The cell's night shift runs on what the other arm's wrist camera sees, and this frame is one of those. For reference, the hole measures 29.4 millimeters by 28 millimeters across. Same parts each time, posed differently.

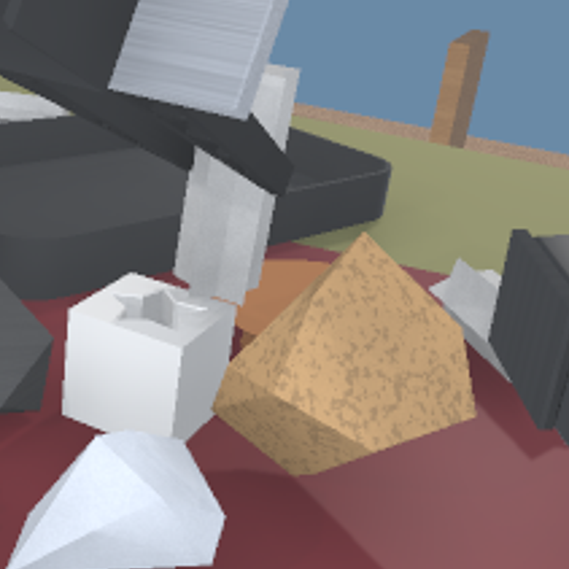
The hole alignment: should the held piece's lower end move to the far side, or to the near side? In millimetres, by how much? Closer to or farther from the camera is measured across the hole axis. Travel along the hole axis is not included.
15.0 mm to the near side
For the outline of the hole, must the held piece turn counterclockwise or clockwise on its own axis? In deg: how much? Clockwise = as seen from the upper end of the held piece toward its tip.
7.4° clockwise
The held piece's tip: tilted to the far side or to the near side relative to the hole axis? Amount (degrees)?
0.5° to the far side
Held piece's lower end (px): [215, 286]
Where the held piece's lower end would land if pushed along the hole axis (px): [214, 294]
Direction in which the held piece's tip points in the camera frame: [-0.12, 0.91, 0.39]

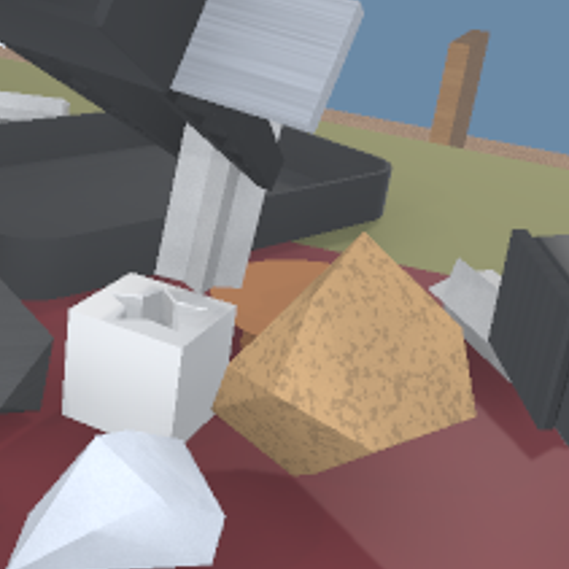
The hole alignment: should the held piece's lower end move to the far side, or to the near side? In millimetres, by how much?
14.4 mm to the near side
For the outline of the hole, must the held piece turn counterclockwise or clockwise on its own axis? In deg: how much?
23.7° counterclockwise
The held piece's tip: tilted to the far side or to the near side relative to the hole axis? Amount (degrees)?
1.3° to the far side
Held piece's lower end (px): [197, 275]
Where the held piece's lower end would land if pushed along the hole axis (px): [195, 293]
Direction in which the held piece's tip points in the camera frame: [-0.17, 0.90, 0.41]

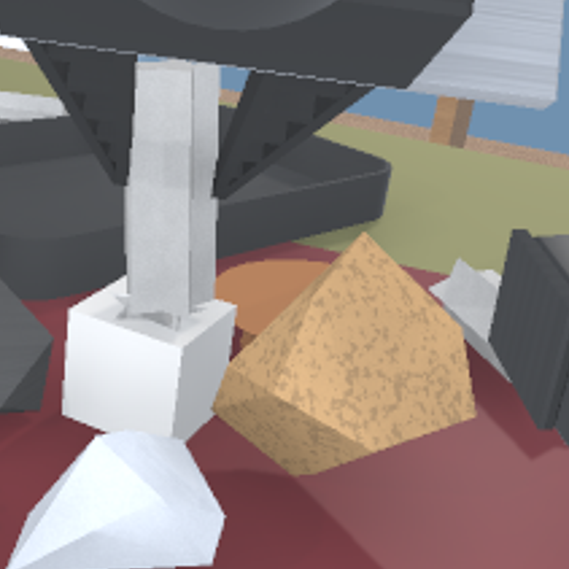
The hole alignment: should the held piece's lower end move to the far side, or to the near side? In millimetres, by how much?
2.5 mm to the far side
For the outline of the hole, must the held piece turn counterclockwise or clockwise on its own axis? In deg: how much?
0.5° counterclockwise
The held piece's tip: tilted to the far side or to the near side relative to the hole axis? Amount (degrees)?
3.2° to the near side
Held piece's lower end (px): [167, 301]
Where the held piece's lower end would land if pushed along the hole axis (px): [166, 312]
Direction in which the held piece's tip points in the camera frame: [0.01, 0.95, 0.33]

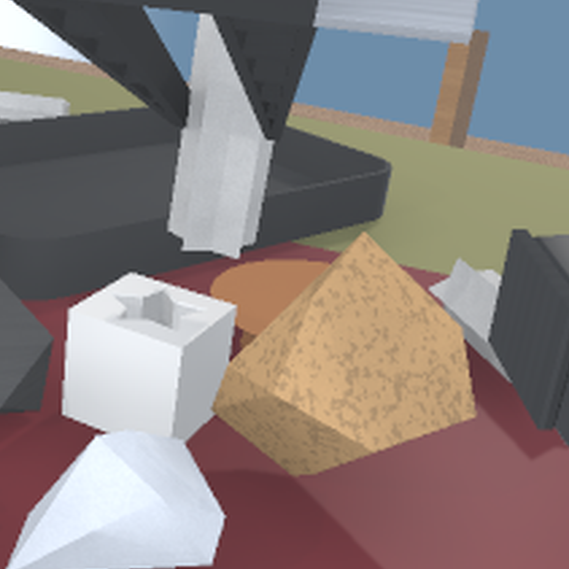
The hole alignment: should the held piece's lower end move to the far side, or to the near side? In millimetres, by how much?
12.1 mm to the near side
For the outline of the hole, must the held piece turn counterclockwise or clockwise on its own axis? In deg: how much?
7.2° clockwise
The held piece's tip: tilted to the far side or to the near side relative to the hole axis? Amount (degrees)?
0.7° to the near side
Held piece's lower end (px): [210, 241]
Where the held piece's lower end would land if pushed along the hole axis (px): [203, 297]
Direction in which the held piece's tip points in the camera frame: [-0.12, 0.92, 0.37]

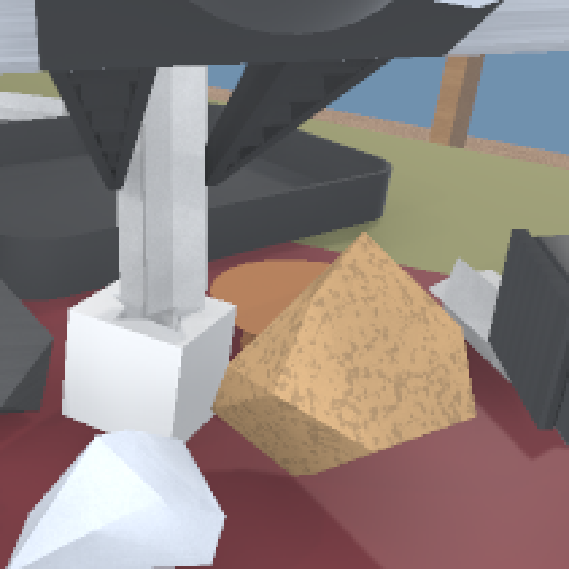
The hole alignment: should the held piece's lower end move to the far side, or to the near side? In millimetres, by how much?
1.9 mm to the far side
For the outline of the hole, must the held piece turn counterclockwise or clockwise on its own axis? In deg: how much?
22.8° clockwise
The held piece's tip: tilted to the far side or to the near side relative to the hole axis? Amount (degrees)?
3.2° to the near side
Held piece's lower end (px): [167, 298]
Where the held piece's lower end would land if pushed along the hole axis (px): [165, 311]
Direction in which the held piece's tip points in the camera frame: [0.03, 0.95, 0.32]
